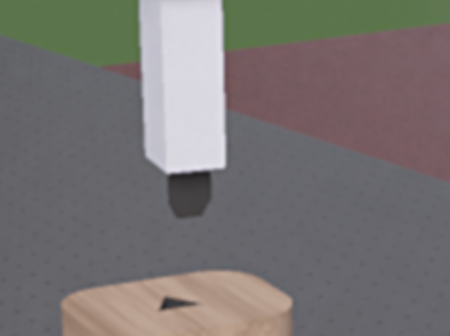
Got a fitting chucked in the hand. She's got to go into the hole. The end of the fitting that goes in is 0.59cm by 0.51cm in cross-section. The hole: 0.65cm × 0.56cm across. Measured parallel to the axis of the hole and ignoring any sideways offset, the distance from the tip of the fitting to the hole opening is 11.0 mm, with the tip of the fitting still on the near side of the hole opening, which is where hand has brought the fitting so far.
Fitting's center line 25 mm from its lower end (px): (180, 25)
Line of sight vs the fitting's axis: 74°
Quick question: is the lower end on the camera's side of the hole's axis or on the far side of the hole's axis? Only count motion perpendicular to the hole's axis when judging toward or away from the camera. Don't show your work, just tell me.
Far side
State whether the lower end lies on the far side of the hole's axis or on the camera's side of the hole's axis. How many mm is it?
Far side, 3.2 mm
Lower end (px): (186, 215)
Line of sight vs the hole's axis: 72°
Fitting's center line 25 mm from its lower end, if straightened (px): (180, 25)
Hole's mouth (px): (175, 303)
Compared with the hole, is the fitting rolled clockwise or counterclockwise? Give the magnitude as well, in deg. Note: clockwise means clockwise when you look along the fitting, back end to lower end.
Clockwise, 6°
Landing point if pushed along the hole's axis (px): (189, 295)
